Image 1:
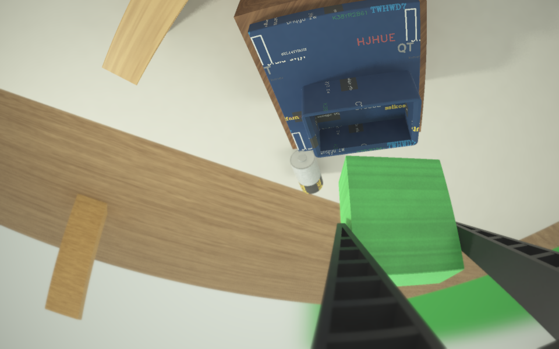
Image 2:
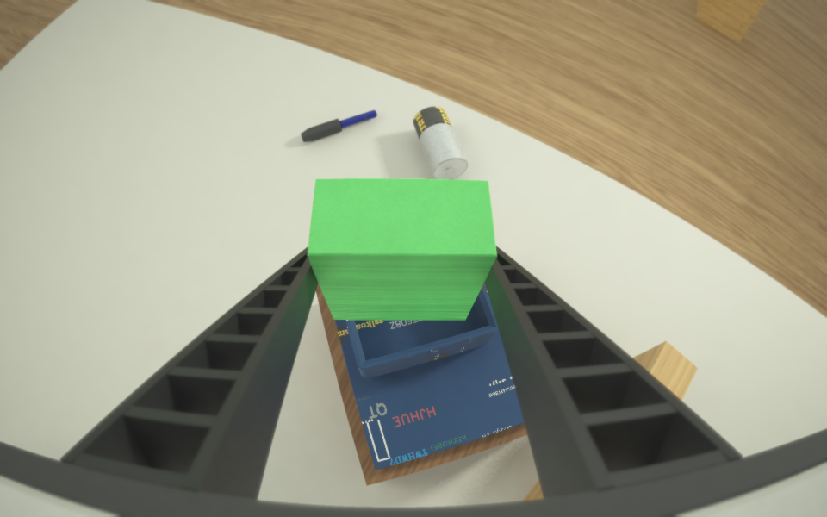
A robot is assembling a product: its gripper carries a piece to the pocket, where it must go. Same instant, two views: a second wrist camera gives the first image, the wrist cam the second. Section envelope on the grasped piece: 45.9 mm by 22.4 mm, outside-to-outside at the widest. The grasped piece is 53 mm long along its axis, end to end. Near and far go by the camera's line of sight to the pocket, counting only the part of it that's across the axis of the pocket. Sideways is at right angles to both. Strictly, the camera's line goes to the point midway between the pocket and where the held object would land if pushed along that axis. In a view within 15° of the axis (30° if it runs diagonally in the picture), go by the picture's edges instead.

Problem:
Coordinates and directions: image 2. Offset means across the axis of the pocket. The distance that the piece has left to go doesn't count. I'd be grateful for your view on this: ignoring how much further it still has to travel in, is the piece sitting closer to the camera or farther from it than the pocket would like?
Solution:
closer

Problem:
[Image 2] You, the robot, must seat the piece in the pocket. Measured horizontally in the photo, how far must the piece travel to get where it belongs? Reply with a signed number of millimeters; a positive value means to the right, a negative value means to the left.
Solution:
+7.9 mm

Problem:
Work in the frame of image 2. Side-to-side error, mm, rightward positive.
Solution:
-7.9 mm

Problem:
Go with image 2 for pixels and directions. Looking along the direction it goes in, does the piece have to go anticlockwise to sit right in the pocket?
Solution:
Yes
